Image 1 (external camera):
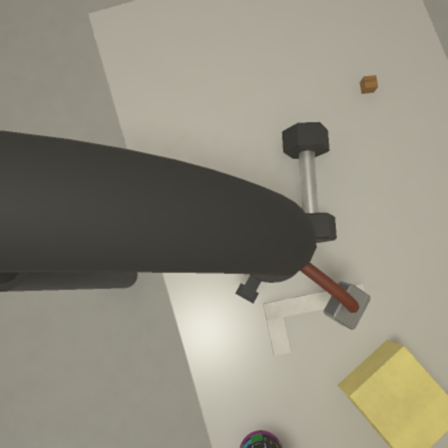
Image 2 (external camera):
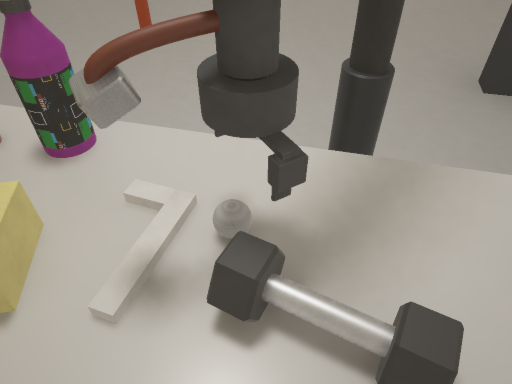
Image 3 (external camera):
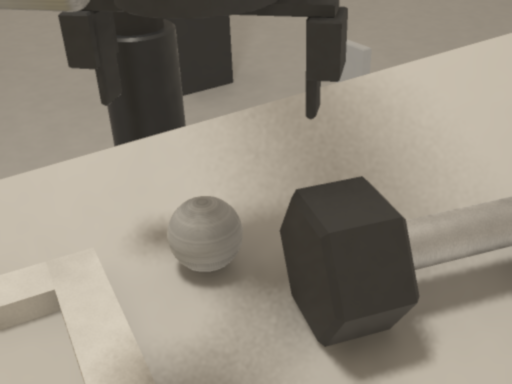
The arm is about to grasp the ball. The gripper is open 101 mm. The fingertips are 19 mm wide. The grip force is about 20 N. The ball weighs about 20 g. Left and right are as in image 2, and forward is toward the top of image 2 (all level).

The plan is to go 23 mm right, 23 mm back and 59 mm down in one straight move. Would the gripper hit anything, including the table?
No
